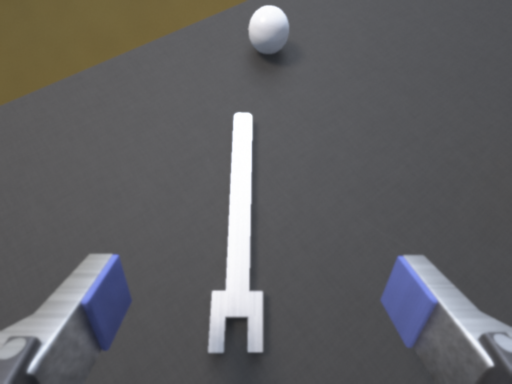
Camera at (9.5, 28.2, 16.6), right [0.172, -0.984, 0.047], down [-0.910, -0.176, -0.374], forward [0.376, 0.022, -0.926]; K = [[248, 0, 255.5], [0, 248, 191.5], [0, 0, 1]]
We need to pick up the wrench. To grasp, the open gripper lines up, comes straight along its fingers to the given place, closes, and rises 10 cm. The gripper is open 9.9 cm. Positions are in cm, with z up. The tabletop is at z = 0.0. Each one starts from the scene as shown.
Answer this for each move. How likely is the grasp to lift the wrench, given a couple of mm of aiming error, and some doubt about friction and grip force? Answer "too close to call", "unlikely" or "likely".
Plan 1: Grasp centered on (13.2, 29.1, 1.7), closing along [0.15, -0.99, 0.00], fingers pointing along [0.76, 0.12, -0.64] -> too close to call
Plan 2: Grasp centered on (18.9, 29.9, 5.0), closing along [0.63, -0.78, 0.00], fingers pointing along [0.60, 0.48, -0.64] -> unlikely
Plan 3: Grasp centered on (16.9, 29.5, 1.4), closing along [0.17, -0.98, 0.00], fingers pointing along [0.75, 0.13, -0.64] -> likely
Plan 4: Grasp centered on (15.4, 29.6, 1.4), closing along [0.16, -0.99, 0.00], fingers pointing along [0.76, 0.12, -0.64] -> likely
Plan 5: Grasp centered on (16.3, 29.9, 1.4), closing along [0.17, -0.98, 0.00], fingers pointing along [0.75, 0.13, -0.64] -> likely
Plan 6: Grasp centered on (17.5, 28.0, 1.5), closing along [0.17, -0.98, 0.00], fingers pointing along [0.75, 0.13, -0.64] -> likely
